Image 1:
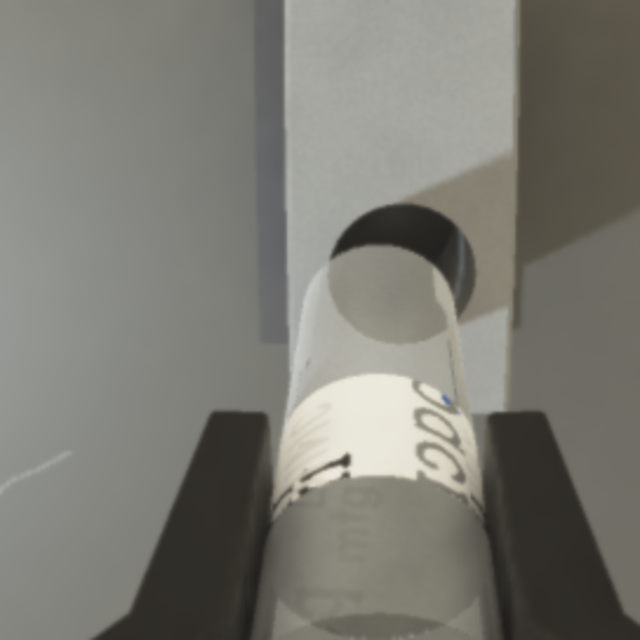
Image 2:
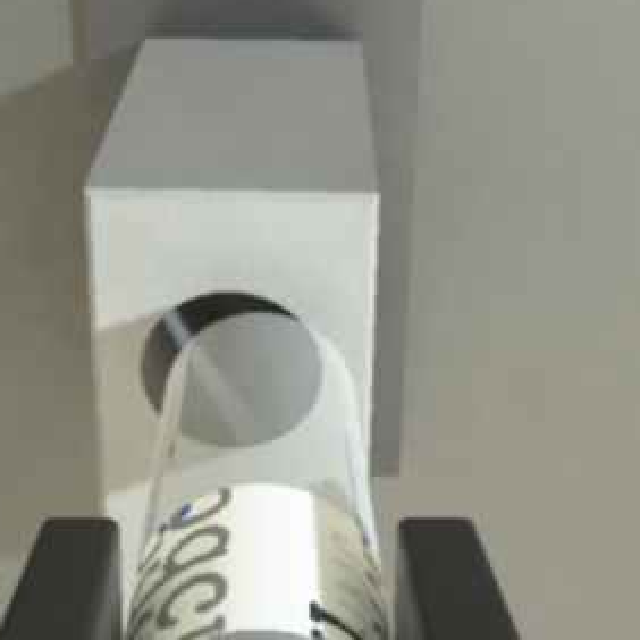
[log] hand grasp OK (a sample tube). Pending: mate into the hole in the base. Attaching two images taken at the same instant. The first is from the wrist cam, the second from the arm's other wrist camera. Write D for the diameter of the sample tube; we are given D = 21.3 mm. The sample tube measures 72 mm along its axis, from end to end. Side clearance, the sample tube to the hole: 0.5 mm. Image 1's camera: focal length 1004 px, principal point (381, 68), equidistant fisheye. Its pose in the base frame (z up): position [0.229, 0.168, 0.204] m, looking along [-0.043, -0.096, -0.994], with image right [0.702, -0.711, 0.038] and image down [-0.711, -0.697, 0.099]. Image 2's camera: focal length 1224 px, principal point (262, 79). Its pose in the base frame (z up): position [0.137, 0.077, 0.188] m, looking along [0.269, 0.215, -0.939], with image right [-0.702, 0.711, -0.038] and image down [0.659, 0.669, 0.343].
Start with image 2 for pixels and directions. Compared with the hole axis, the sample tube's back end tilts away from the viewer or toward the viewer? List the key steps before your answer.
Leading end at (259, 396)
30 mm back along its center line: (258, 554)
If it were straight, that would be at (246, 589)
The difference has a component of 33.9 px toward the viewer
At about 8.84 px/mm, that's 33.9 / 8.84 = 3.8 mm
Its back end leans asin(3.8 / 30) = 7° that way, so its leading end points away from the viewer
Answer: toward
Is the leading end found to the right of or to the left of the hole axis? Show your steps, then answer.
Leading end at (259, 396), hole at (231, 371)
Gap along the axis ≈ 8.7 mm
Pushed straight in, it lands at (262, 354)
Its miss has a component of 29.6 px to the right
Scale that way ≈ 8.26 px/mm
Offset = 29.6 / 8.26 = 3.6 mm
Answer: right
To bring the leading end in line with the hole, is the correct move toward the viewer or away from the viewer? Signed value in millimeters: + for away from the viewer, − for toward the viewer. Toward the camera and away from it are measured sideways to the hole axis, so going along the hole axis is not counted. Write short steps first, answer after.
Image 2: leading end at (259, 396), hole at (231, 371)
Image 1: leading end at (378, 311), hole at (402, 275)
Let g be the gap along the axis, d the offset away from image 2's camera, and s the offset to the right in image 2
s ≈ 3.6 mm
In image 2 it looks 2.4 mm out along the axis: 0.55 g + 0.83 d - 0.02 s = 2.4
In image 1 it looks 4.4 mm out along the axis: 0.31 g - 0.92 d - 0.25 s = 4.4
Solving: g = 8.7 mm, d = -2.8 mm
Answer: 2.8
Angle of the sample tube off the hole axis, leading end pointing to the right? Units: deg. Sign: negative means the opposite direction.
-2
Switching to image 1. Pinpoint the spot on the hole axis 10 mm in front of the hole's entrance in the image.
(406, 296)
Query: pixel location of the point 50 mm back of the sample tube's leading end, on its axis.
(377, 536)
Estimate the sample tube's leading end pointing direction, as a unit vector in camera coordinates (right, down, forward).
[0.00, -0.22, 0.97]
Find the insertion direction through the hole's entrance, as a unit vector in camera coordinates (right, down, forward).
[-0.04, -0.10, 0.99]
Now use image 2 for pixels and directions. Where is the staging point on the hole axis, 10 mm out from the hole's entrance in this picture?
(225, 421)
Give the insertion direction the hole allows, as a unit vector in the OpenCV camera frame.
[0.04, -0.34, 0.94]
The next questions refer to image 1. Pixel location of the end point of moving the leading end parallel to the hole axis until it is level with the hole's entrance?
(376, 291)
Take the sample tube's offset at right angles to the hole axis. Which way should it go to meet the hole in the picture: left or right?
Right
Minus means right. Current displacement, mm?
4.1 mm
